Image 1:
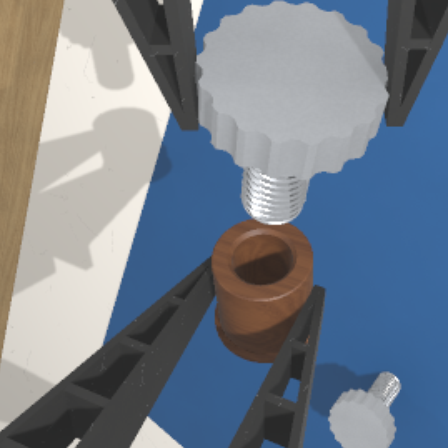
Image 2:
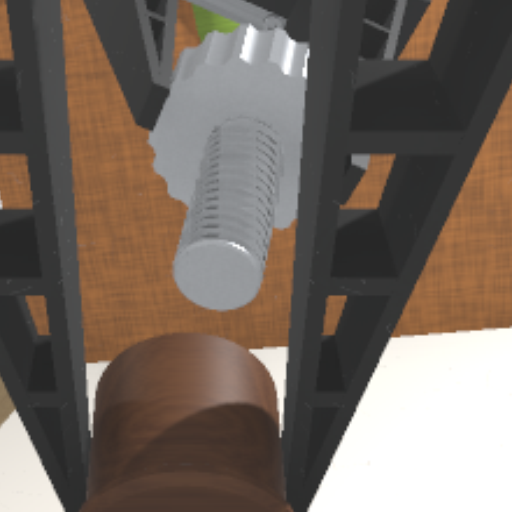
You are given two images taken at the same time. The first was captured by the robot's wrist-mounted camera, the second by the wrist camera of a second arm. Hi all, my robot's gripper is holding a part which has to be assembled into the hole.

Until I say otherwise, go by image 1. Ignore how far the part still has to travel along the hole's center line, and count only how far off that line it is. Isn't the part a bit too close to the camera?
Yes
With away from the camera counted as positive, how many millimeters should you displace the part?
4.4 mm
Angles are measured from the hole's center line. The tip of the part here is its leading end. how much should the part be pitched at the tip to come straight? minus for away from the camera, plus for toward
+9°
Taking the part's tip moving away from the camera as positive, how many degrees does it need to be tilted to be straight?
-9°
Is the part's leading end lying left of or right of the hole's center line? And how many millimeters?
right, 3.7 mm
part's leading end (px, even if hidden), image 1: [272, 198]
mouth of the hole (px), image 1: [262, 256]
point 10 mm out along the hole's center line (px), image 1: [260, 233]
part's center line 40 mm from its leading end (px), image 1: [290, 92]
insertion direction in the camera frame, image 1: [0.02, 0.76, 0.65]
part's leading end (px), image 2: [216, 278]
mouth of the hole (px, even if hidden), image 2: [186, 402]
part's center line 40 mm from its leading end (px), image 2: [248, 141]
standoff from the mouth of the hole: 28.6 mm
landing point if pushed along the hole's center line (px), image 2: [220, 391]
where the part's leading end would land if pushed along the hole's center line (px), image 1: [276, 268]
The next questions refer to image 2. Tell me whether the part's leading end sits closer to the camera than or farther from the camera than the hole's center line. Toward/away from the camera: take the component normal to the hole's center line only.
closer
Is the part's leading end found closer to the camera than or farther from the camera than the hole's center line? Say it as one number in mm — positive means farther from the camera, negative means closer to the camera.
-2.2
